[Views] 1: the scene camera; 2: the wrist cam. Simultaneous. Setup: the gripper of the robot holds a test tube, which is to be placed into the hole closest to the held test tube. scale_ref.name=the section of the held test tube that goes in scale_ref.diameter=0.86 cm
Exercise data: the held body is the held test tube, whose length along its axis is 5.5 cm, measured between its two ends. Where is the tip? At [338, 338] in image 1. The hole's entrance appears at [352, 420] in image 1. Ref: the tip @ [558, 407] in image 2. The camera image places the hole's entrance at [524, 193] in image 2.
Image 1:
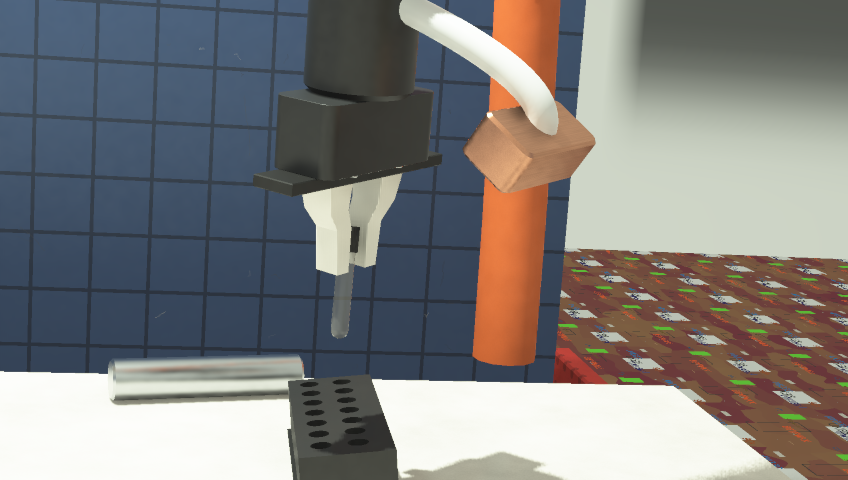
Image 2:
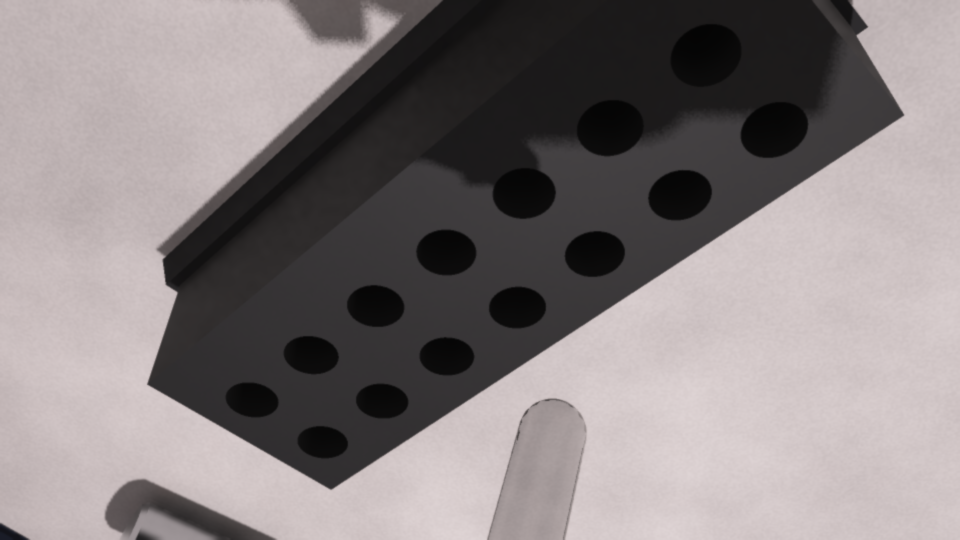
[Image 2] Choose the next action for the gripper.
Tilt the test tube's tail end 14 degrees right, pivoting on its tip. Shift the test tube 2.6 mm left and 3.3 mm towards the camera. Then guide it straight in.
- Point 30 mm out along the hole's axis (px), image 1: [348, 361]
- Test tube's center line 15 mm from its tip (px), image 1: [341, 307]
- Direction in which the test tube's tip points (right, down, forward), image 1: [-0.09, 1.00, -0.03]
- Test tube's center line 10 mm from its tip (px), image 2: [543, 469]
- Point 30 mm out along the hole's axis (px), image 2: [532, 326]
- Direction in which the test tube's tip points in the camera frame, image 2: [0.25, -0.65, 0.72]
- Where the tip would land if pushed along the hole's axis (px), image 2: [541, 209]
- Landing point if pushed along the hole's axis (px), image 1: [343, 420]
